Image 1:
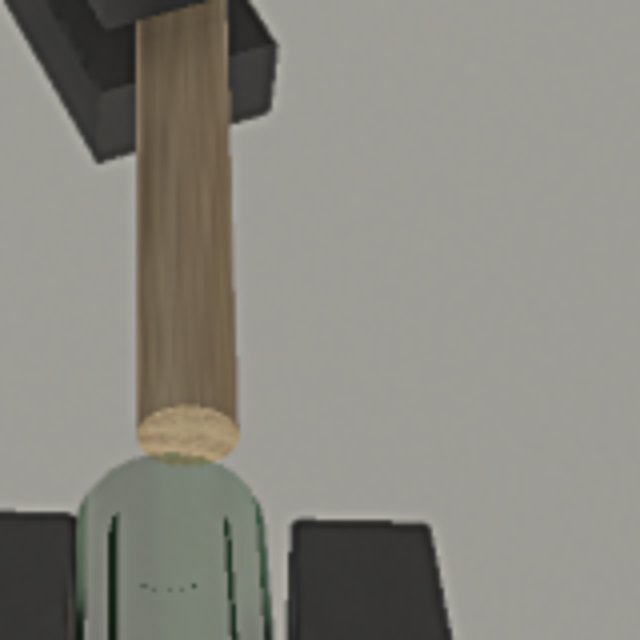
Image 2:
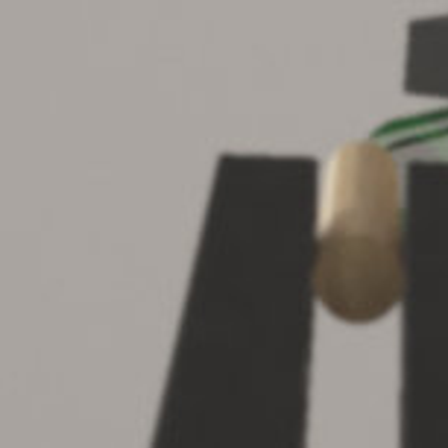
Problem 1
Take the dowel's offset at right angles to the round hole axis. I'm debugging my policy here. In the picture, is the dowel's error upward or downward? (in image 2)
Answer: Upward
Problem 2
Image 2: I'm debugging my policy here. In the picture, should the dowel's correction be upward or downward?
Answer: Downward
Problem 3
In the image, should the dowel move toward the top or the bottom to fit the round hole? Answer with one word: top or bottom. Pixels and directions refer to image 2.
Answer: bottom
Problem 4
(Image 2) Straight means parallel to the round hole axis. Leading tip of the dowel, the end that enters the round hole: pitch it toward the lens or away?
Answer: Toward the lens
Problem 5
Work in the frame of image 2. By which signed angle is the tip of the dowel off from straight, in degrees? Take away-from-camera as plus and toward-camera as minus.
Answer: +22°
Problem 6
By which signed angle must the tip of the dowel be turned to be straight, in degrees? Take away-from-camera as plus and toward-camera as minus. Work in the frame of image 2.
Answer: -22°
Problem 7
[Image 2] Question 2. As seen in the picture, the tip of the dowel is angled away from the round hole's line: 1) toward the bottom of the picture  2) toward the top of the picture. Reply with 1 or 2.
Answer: 2
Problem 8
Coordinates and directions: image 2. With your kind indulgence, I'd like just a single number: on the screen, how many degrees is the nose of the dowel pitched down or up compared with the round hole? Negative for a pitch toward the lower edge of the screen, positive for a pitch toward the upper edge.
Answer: +9°
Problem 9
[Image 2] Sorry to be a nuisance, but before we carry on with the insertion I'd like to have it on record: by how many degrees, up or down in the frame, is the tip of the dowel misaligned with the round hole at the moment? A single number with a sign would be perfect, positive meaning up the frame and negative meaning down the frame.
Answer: +9°
